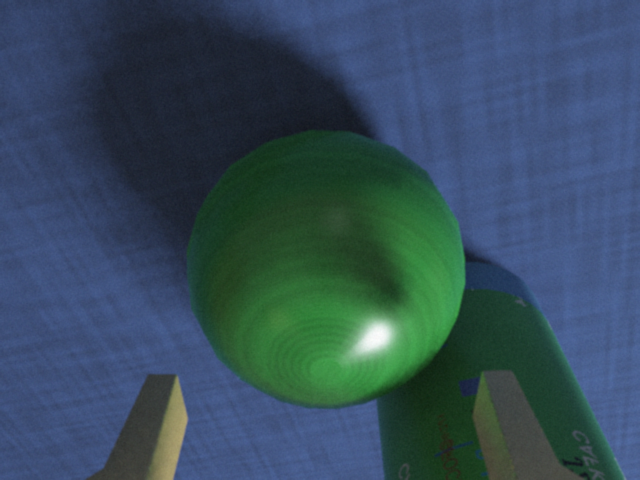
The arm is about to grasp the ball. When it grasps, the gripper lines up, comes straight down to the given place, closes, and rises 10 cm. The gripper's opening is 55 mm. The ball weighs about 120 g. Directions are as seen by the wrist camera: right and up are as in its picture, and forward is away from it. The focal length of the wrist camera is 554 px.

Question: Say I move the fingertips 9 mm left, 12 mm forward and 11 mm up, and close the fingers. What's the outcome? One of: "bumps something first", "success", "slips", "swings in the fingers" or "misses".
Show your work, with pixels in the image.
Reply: Open fingertips: (152, 328) and (416, 325)
Their height above the table: 70 mm
Way in: clear.
The fingers overlap it by 2 mm from their tips.
They meet a corner or a slope.
That's too steep for friction to hold.
Answer: slips
